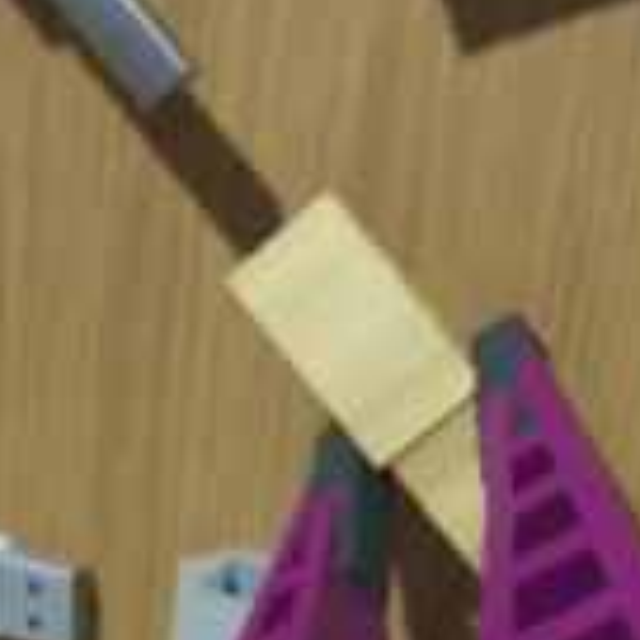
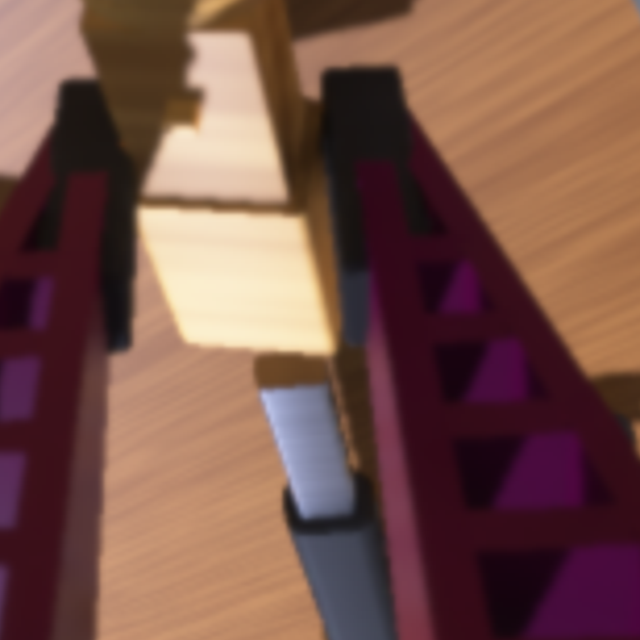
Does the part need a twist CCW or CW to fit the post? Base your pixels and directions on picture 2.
It needs an 11° twist CCW.
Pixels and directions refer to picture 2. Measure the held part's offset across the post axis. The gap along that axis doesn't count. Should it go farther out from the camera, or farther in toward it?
Farther out from the camera, 2 mm.
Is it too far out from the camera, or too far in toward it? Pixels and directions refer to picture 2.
Too far in toward the camera, 2 mm.
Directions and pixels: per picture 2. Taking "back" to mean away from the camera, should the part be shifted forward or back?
back
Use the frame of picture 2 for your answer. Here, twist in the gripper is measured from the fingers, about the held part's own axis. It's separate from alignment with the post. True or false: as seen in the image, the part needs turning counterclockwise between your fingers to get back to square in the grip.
True
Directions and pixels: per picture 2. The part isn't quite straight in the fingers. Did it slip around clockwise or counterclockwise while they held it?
It slipped around clockwise, 10 degrees.
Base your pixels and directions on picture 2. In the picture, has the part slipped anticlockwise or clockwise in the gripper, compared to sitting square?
clockwise
